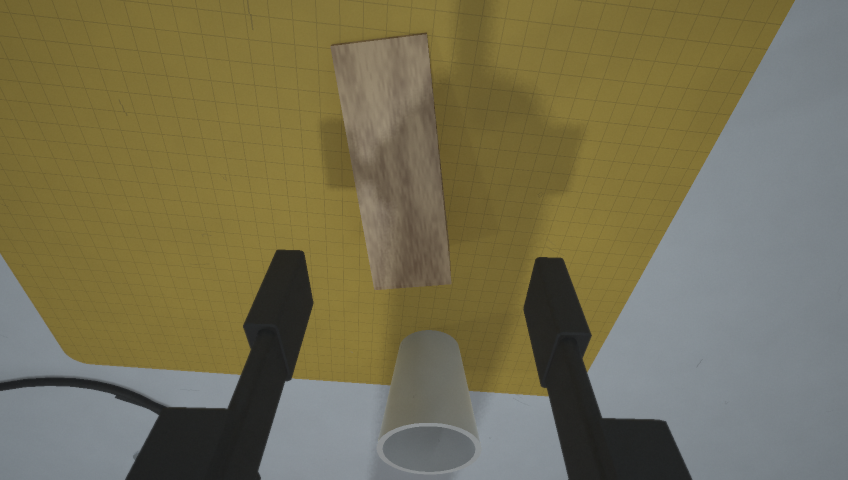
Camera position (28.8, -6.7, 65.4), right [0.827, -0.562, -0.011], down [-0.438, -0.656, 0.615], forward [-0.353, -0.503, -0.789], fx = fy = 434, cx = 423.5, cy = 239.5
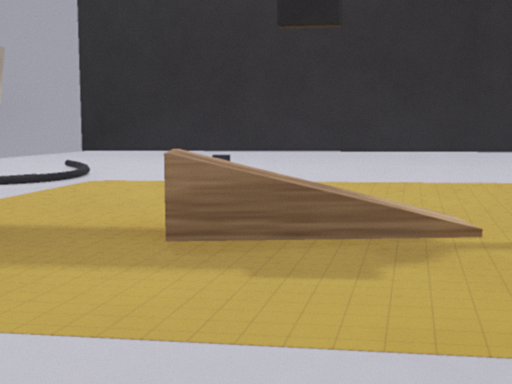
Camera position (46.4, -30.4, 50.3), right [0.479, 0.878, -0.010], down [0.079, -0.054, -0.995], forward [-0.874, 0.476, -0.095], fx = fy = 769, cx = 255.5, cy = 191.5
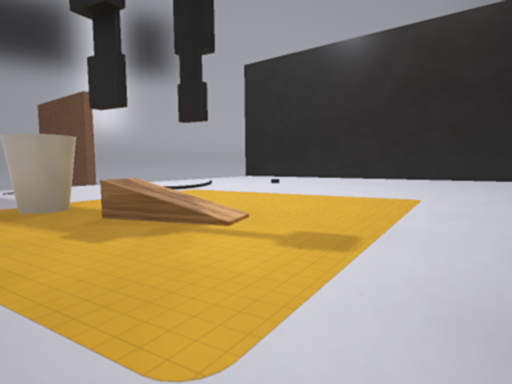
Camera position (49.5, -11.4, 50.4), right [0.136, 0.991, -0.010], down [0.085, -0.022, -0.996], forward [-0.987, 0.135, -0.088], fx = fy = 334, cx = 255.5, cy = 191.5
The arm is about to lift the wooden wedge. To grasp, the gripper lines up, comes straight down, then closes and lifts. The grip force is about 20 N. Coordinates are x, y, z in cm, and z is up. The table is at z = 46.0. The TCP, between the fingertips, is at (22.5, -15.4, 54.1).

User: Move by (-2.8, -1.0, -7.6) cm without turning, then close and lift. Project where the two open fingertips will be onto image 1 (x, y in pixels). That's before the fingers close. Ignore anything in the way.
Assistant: (315, 213) and (463, 218)

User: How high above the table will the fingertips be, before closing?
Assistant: 0.5 cm

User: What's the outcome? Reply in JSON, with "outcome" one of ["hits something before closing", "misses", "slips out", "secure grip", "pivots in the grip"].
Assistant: {"outcome": "secure grip"}
